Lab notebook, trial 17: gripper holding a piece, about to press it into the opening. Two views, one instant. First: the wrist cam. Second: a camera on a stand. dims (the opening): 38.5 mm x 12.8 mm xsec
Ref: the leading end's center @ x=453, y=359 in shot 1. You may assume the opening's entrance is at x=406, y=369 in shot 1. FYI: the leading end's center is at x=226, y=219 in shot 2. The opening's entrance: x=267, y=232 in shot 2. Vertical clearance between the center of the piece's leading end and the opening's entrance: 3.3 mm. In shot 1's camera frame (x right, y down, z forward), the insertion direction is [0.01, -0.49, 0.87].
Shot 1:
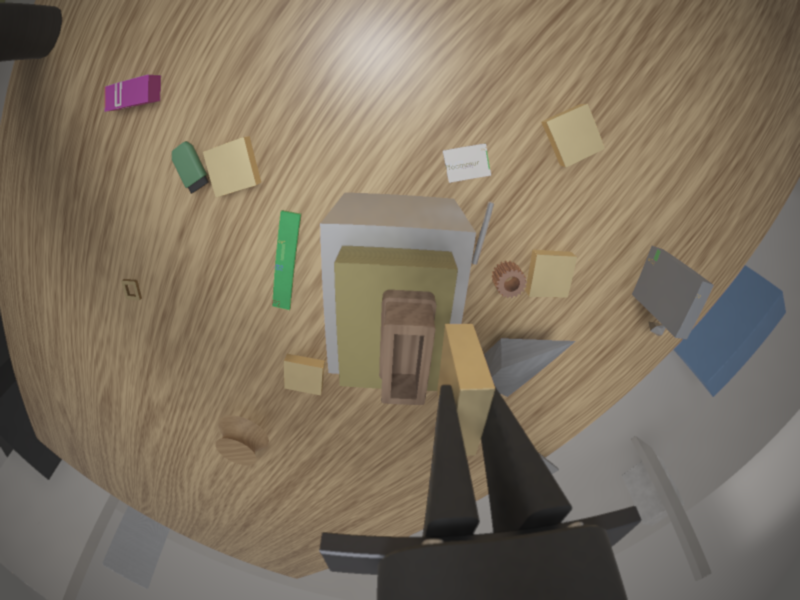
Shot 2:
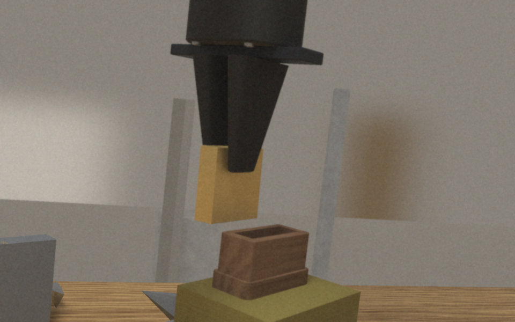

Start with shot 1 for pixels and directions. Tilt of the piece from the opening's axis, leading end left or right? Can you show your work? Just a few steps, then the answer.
Leading end at x=453, y=359
30 mm back along its center line: x=465, y=410
If it were straight, that would be at x=463, y=410
The difference has a component of 2.3 px right
At about 2.7 px/mm, that's 2.3 / 2.7 = 0.9 mm
Its back end leans asin(0.9 / 30) = 2° that way, so its leading end points left
=> left
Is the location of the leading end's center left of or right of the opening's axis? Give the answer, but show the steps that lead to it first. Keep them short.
Leading end at x=453, y=359, opening at x=406, y=369
Gap along the axis ≈ 3.3 mm
Pushed straight in, it lands at x=453, y=354
Its miss has a component of 48.2 px right
Scale that way ≈ 2.23 px/mm
Offset = 48.2 / 2.23 = 21.6 mm
=> right
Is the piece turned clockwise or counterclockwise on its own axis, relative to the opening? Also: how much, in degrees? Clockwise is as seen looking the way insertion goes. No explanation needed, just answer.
2° counterclockwise
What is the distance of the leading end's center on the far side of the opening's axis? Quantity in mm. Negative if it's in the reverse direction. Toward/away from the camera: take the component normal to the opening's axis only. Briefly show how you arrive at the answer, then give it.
Shot 1: leading end at x=453, y=359, opening at x=406, y=369
Shot 2: leading end at x=226, y=219, opening at x=267, y=232
Let g be the gap along the axis, d the offset away from shot 1's camera, and s the offset to the right in shot 1
s ≈ 21.6 mm
In shot 1 it looks -3.9 mm out along the axis: 0.65 g + 0.75 d - 0.08 s = -3.9
In shot 2 it looks 4.2 mm out along the axis: 0.98 g + 0.19 d + 0.09 s = 4.2
Solving: g = 3.4 mm, d = -5.9 mm
=> -5.9
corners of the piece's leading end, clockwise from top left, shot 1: x=445, y=323, x=472, y=323, x=461, y=389, x=437, y=390
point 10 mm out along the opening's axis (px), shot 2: x=269, y=213
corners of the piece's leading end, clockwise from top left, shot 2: x=194, y=220, x=240, y=214, x=257, y=218, x=211, y=224
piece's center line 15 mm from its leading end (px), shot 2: x=229, y=190
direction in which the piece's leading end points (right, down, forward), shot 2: [-0.09, 0.99, 0.07]
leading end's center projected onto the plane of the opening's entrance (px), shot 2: x=226, y=225
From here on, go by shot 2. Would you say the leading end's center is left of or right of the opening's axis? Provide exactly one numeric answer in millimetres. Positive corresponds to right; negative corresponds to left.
-21.6
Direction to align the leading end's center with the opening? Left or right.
right
